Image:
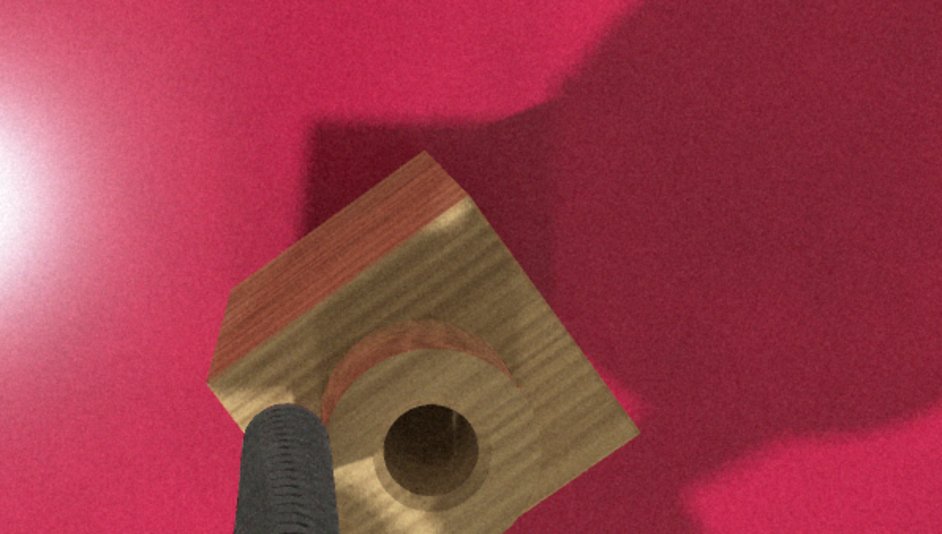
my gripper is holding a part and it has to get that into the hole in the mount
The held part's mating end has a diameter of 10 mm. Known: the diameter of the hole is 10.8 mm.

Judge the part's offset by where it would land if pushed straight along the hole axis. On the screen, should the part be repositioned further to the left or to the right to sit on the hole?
It should be repositioned further to the right.
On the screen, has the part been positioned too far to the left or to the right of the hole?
It has been positioned too far to the left.
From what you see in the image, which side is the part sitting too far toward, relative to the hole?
The left
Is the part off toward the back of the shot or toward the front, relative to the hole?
Toward the front
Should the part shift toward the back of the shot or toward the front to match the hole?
Toward the back
